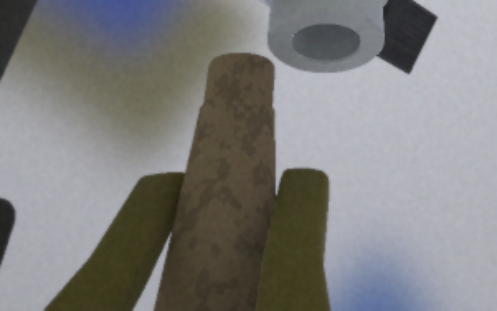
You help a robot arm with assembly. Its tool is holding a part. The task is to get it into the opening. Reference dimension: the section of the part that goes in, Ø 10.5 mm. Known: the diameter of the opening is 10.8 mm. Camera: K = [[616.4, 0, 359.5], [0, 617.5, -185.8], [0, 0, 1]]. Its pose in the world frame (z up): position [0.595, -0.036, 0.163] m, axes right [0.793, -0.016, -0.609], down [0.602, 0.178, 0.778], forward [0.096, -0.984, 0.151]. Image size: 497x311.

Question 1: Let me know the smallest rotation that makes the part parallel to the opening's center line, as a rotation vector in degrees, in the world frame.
[-6, 0, 4]
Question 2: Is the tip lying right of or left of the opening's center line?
left
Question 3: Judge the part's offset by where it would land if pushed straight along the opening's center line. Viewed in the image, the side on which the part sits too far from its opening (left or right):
Left
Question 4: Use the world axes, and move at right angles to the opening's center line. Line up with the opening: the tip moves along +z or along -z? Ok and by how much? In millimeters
11.3 mm -z
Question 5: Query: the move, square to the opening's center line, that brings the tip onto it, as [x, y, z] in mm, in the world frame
[8.4, 1.5, -11.3]
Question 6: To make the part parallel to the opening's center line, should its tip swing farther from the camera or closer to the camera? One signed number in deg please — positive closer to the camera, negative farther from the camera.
-7
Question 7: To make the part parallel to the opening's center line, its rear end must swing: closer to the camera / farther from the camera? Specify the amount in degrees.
7° closer
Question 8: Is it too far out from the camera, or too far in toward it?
Too far out from the camera, 5.7 mm.
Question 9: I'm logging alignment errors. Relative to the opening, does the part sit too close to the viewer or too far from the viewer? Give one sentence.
It sits too far from the viewer.
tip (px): (242, 65)
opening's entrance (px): (326, 44)
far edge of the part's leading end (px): (242, 76)
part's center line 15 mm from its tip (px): (231, 170)
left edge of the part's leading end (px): (210, 64)
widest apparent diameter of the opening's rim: 69 px
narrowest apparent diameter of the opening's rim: 37 px
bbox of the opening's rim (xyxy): [291, 25, 360, 62]
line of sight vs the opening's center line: 60°
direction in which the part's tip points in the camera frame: [-0.02, -0.73, 0.69]
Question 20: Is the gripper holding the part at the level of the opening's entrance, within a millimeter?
yes
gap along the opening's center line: 0.7 mm
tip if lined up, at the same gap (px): (326, 48)
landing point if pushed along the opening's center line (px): (242, 60)
